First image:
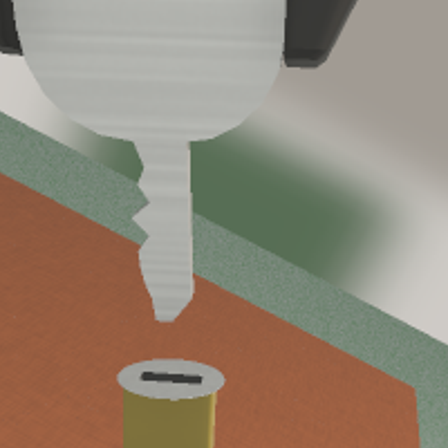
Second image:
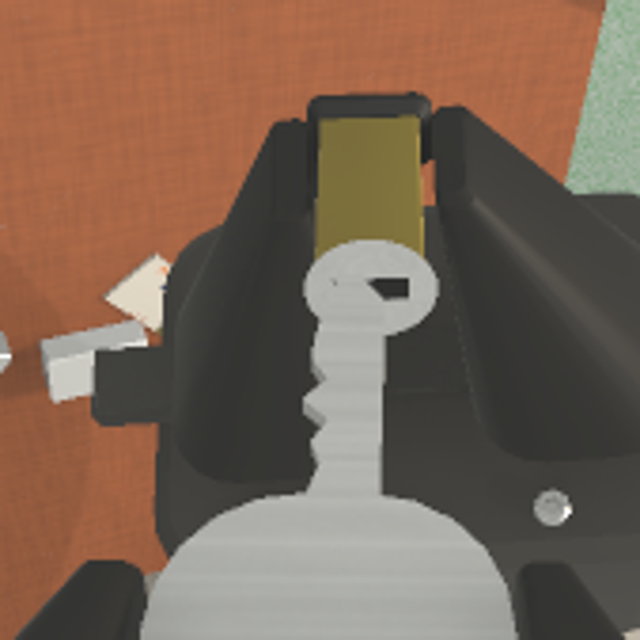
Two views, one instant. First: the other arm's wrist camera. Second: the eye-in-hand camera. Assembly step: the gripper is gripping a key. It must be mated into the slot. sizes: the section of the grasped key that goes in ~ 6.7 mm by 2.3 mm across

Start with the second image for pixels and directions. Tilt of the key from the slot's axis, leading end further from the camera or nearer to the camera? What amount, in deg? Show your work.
Leading end at [348, 281]
30 mm back along its center line: [332, 597]
If it were straight, that would be at [345, 563]
The difference has a component of 38.4 px further from the camera
At about 7.61 px/mm, that's 38.4 / 7.61 = 5.0 mm
Its rear end leans asin(5.0 / 30) = 10° that way, so its leading end points nearer to the camera
=> nearer, 10 degrees

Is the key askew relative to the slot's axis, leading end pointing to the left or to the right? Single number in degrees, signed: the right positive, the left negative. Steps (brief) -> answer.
Leading end at [348, 281]
30 mm back along its center line: [332, 597]
If it were straight, that would be at [345, 563]
The difference has a component of 13.1 px to the left
At about 13.42 px/mm, that's 13.1 / 13.42 = 1.0 mm
Its rear end leans asin(1.0 / 30) = 2° that way, so its leading end points to the right
=> 2

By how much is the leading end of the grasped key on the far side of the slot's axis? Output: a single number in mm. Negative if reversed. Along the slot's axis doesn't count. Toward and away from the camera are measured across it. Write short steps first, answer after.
The second image: leading end at [348, 281], slot at [371, 289]
The first image: leading end at [166, 317], slot at [171, 378]
Let g be the gap along the axis, d the offset away from the second image's camera, and s the offset to the right in the second image
s ≈ -2.1 mm
In the second image it looks -0.8 mm out along the axis: 0.69 g + 0.72 d + 0.01 s = -0.8
In the first image it looks 7.6 mm out along the axis: 0.93 g - 0.37 d - 0.07 s = 7.6
Solving: g = 5.5 mm, d = -6.3 mm
=> -6.3

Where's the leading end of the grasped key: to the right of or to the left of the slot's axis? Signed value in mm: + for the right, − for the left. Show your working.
Leading end at [348, 281], slot at [371, 289]
Gap along the axis ≈ 5.5 mm
Pushed straight in, it lands at [349, 239]
Its miss has a component of 22.4 px to the left
Scale that way ≈ 10.68 px/mm
Offset = 22.4 / 10.68 = 2.1 mm
=> -2.1
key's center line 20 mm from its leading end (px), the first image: [158, 156]
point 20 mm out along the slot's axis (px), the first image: [176, 209]
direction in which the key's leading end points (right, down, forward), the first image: [-0.02, 0.87, 0.49]
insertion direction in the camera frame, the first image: [-0.07, 0.94, 0.34]
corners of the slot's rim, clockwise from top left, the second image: [332, 280], [409, 277], [409, 299], [334, 301]
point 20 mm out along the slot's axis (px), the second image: [372, 453]
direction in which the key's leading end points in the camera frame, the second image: [-0.01, -0.83, 0.56]
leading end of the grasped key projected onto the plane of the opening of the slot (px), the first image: [164, 358]

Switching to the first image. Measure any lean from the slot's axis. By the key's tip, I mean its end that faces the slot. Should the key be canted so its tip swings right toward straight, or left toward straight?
Left
